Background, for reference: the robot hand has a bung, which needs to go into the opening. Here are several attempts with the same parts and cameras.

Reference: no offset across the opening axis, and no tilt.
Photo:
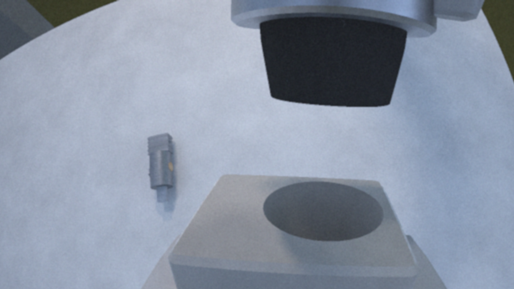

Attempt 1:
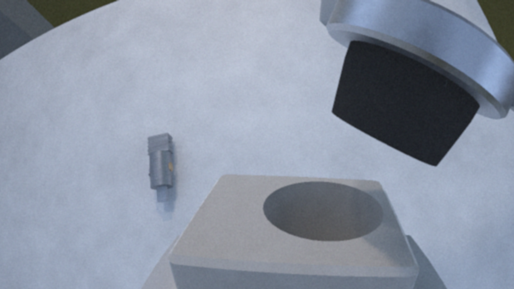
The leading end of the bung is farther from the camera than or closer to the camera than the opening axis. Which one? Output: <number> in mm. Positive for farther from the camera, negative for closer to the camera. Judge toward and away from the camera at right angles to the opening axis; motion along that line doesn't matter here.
-1.1

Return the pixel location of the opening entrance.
(323, 206)

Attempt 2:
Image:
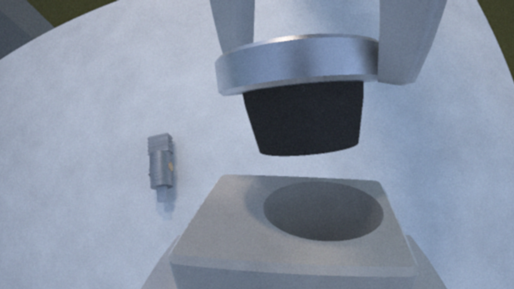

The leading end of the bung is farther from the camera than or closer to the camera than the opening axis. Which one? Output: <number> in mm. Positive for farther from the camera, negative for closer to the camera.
9.2

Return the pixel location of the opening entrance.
(323, 206)

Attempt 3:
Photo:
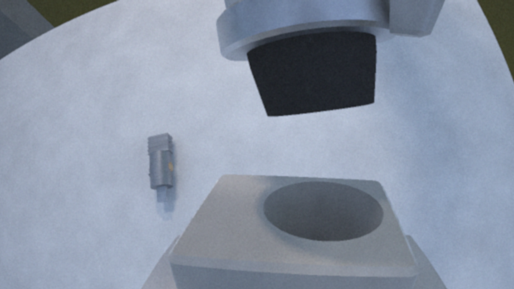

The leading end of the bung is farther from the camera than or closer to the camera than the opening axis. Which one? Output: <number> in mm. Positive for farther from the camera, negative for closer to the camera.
6.4

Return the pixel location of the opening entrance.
(323, 206)

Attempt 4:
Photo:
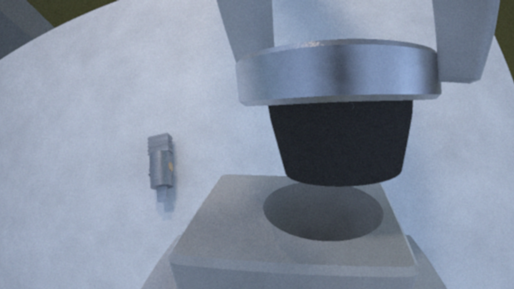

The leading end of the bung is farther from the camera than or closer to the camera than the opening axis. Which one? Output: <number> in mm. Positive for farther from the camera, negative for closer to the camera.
-3.5

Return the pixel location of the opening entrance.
(323, 206)

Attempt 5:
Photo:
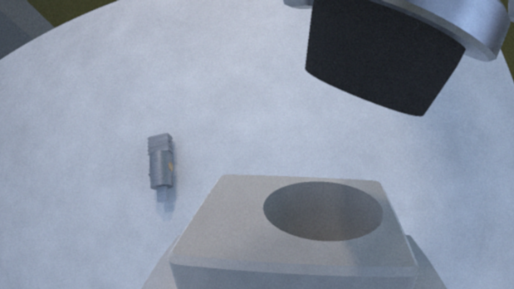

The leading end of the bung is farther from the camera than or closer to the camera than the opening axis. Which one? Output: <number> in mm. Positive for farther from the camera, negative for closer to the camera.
-3.3

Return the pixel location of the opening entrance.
(323, 206)

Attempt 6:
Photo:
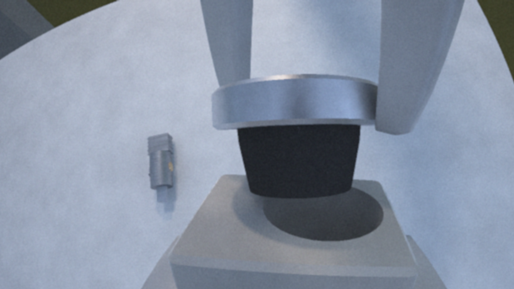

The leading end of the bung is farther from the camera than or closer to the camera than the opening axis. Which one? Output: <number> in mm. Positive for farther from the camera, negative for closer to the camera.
3.3

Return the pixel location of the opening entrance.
(323, 206)

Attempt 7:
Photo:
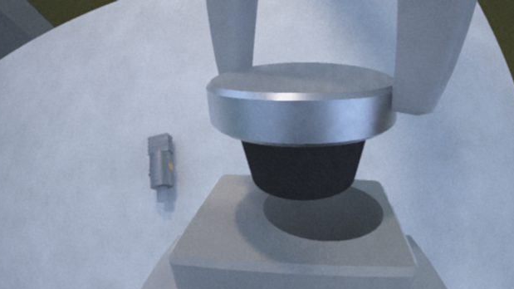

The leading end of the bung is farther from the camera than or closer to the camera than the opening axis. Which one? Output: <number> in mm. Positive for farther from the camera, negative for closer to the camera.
4.0

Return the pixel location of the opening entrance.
(323, 206)
